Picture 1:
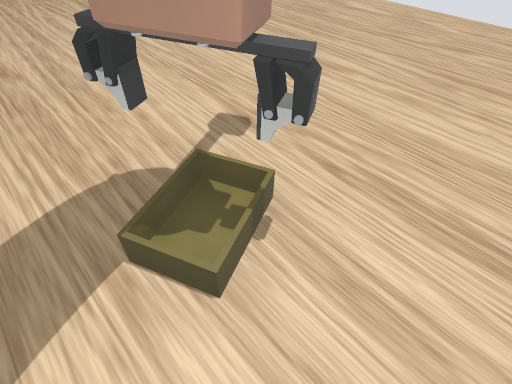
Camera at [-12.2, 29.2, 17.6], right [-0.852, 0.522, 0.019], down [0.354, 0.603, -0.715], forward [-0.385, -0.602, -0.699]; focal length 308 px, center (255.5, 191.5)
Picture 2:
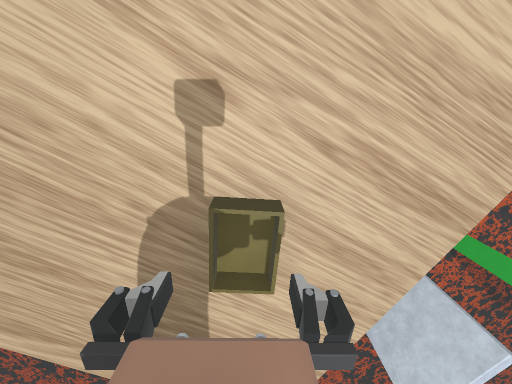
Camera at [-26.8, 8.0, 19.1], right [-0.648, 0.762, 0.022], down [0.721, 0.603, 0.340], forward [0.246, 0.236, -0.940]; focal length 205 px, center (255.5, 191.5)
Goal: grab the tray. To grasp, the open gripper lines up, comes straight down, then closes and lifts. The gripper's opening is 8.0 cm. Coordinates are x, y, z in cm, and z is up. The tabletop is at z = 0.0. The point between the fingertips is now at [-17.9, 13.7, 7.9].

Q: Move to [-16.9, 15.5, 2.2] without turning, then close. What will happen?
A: It's held firmly, and lifts cleanly.
